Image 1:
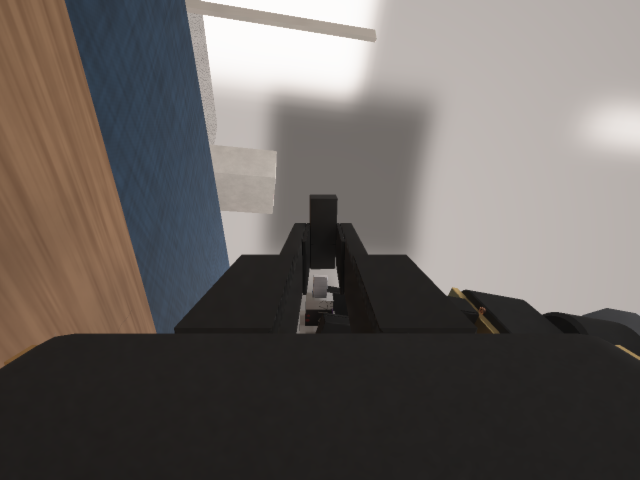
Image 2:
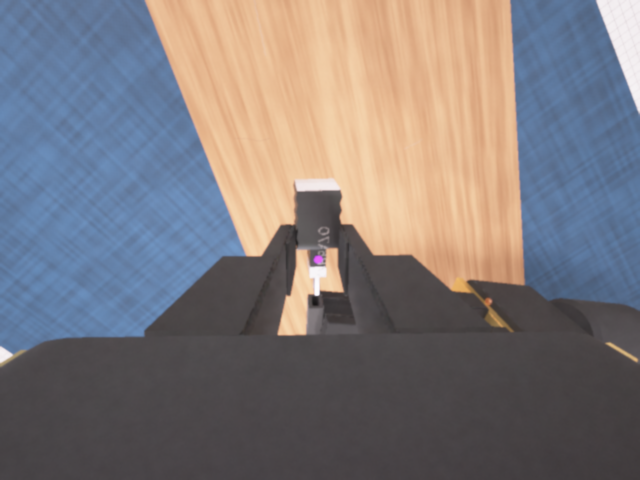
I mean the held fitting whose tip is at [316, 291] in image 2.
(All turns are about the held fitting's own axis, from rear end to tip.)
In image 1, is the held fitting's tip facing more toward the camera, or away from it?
Toward
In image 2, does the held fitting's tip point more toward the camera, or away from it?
Away
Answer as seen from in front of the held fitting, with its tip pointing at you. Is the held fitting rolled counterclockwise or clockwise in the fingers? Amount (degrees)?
Clockwise, 7°
